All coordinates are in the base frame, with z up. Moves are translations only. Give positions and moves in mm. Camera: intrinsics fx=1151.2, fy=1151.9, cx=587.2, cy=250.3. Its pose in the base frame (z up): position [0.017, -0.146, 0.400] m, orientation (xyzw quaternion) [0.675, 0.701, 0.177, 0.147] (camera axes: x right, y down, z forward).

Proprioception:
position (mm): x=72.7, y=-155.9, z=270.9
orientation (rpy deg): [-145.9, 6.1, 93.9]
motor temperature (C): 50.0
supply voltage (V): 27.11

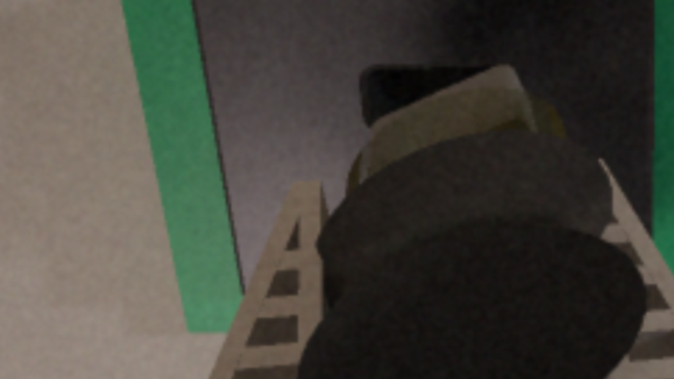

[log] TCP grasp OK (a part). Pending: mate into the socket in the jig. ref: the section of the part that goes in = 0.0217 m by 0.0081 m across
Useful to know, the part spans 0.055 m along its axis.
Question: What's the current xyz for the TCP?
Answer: x=72.7, y=-155.9, z=270.9
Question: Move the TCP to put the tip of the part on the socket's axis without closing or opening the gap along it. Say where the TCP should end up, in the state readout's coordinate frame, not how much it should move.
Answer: x=74.8, y=-158.2, z=270.9
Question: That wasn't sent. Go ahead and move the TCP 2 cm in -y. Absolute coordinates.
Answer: x=72.7, y=-175.9, z=270.9
